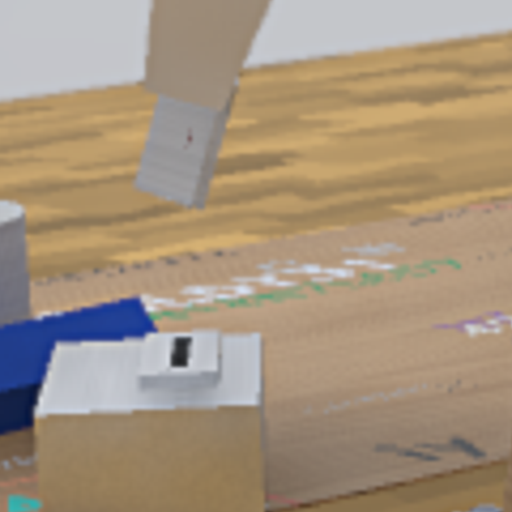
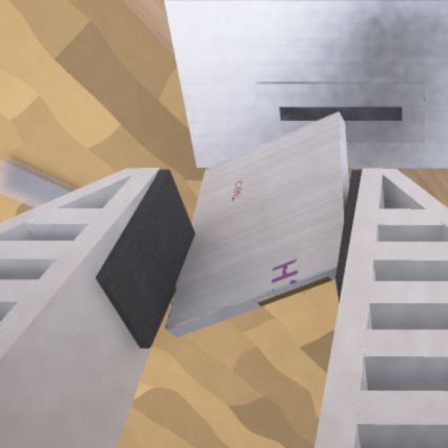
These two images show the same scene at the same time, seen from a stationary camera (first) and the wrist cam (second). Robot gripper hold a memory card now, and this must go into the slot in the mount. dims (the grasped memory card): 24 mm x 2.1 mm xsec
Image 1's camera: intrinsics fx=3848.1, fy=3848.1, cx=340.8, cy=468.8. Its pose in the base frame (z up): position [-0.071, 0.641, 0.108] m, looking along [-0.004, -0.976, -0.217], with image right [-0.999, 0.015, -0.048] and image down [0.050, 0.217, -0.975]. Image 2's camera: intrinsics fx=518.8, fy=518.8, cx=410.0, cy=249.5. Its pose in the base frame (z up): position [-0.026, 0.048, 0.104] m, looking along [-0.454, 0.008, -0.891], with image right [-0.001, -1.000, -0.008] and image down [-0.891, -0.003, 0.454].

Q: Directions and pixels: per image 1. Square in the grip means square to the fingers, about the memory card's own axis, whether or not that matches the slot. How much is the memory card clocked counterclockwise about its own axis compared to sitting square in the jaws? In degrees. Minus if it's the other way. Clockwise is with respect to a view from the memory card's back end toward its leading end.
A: +22

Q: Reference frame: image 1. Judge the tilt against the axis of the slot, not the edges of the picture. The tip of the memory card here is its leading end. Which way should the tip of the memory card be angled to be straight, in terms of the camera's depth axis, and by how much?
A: Away from the camera, 7°

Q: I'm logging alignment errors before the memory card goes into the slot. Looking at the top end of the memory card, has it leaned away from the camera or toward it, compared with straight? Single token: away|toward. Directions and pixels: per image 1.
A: away

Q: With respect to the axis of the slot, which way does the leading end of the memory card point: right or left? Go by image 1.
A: left

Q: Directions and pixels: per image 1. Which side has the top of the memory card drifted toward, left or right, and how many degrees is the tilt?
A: Right, 19°

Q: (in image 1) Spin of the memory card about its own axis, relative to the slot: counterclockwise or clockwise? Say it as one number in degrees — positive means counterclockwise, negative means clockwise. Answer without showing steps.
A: +23

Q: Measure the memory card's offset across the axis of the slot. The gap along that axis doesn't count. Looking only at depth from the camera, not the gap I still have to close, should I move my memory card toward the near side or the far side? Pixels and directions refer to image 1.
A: Toward the far side.

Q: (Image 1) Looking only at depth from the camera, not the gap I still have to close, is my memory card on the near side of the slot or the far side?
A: It's on the near side.
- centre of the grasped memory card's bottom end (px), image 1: [167, 199]
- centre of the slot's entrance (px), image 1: [180, 352]
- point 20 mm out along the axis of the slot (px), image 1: [173, 222]
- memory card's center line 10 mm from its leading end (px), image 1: [185, 135]
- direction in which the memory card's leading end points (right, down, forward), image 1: [-0.27, 0.96, 0.08]
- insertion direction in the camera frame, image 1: [0.05, 0.97, 0.22]
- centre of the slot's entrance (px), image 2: [341, 113]
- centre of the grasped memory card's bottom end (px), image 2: [273, 145]
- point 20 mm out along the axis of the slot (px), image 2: [325, 140]
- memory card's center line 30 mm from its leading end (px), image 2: [258, 289]
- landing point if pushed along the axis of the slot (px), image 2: [303, 112]
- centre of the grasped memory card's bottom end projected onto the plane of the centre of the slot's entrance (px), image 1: [176, 361]

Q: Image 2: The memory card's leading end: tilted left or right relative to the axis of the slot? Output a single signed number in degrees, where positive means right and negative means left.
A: -7

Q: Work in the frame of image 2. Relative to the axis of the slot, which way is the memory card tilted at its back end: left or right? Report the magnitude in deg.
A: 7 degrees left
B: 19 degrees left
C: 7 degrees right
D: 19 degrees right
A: C
